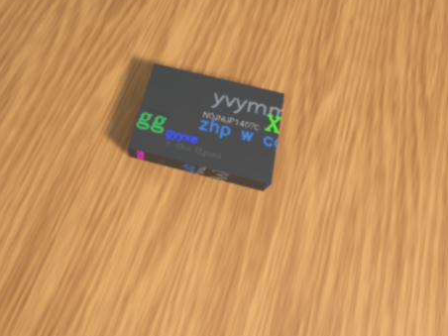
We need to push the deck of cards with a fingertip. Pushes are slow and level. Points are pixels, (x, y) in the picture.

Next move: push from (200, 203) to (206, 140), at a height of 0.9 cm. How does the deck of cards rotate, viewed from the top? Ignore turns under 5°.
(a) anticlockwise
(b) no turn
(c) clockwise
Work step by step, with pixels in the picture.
In the picture, it goes mostly up.
The center of mass is at (206, 125).
The push's line passes through the center of mass.
Pushing up, through the center of mass, slides it with almost no turn.
Answer: b
